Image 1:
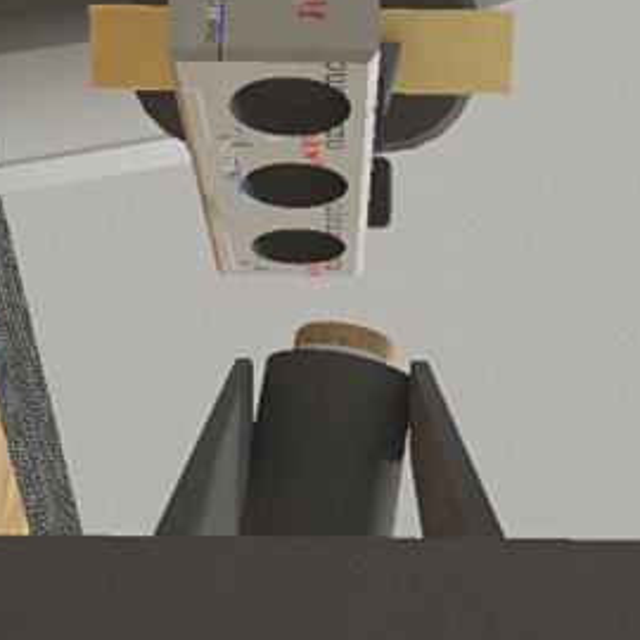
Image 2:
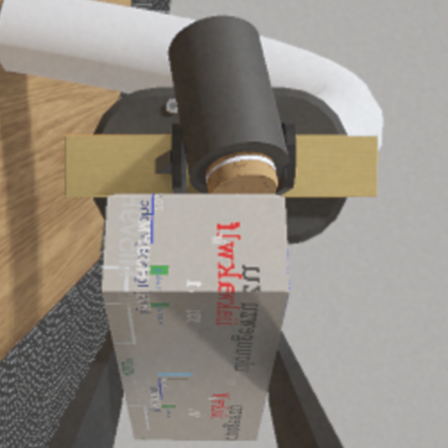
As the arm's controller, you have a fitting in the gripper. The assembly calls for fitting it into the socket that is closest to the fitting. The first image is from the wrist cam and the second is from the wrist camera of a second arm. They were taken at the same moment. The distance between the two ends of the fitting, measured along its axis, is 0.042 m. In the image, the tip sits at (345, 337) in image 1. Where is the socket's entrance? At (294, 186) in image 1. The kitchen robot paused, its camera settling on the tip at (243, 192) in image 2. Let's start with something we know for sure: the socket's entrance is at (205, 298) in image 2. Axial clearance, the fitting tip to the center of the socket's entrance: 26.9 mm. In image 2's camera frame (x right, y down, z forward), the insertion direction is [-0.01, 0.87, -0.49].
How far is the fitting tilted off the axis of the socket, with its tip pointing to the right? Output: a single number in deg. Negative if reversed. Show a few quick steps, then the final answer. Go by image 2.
Tip at (243, 192)
30 mm back along its center line: (222, 87)
If it were straight, that would be at (240, 87)
The difference has a component of 18.8 px to the left
At about 4.14 px/mm, that's 18.8 / 4.14 = 4.5 mm
Its rear end leans asin(4.5 / 30) = 9° that way, so its tip points to the right
Answer: 9
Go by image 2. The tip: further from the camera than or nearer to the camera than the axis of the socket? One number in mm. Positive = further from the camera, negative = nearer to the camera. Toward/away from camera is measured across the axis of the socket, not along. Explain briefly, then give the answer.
Tip at (243, 192), socket at (205, 298)
Gap along the axis ≈ 26.9 mm
Pushed straight in, it lands at (247, 301)
Its miss has a component of 3.3 px further from the camera
Scale that way ≈ 2.0 px/mm
Offset = 3.3 / 2.0 = 1.6 mm
Answer: 1.6
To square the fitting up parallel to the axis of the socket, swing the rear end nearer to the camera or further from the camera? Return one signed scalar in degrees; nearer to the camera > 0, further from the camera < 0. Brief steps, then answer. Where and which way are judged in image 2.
Tip at (243, 192)
30 mm back along its center line: (222, 87)
If it were straight, that would be at (240, 87)
The difference has a component of 1.5 px nearer to the camera
At about 2.61 px/mm, that's 1.5 / 2.61 = 0.6 mm
Its rear end leans asin(0.6 / 30) = 1° that way, so its tip points further from the camera
Answer: -1
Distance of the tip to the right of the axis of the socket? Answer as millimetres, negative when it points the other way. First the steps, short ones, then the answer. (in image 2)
Tip at (243, 192), socket at (205, 298)
Gap along the axis ≈ 26.9 mm
Pushed straight in, it lands at (247, 301)
Its miss has a component of 41.2 px to the right
Scale that way ≈ 4.78 px/mm
Offset = 41.2 / 4.78 = 8.6 mm
Answer: 8.6
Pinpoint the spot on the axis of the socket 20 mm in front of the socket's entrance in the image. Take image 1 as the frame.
(291, 299)
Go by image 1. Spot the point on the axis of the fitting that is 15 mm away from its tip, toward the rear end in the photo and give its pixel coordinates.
(330, 432)
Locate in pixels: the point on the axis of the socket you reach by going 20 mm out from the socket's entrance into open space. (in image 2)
(205, 215)
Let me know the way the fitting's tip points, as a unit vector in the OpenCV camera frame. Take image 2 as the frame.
[0.14, 0.87, -0.47]
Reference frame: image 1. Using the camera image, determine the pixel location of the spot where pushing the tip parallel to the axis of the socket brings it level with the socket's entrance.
(346, 183)
